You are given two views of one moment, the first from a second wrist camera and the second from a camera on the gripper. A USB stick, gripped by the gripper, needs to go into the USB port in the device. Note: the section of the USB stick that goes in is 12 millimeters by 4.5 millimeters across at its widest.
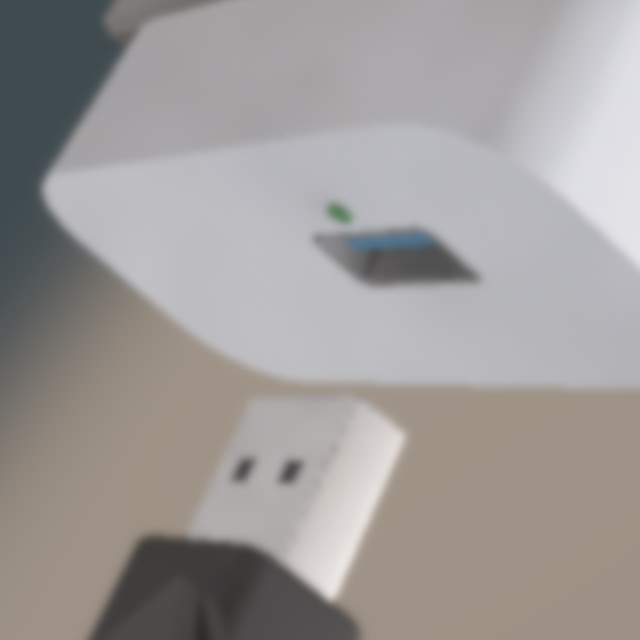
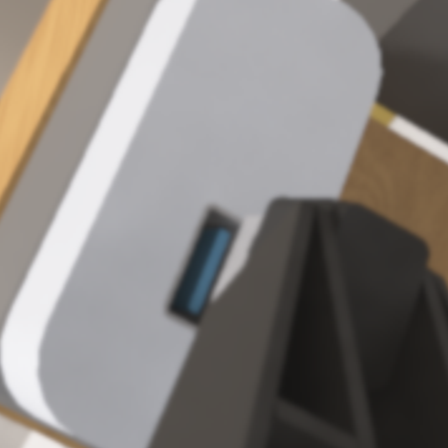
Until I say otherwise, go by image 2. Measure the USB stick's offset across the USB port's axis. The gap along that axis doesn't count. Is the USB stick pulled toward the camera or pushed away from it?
pulled
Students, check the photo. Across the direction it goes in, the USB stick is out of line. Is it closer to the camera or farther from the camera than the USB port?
Closer
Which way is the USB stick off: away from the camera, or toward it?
toward
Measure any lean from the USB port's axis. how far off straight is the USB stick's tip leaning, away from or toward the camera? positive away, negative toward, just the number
+2°
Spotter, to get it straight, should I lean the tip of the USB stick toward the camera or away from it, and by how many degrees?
Toward the camera, 2°
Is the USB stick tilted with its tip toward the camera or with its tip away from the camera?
It's tilted 2° with its tip away from the camera.
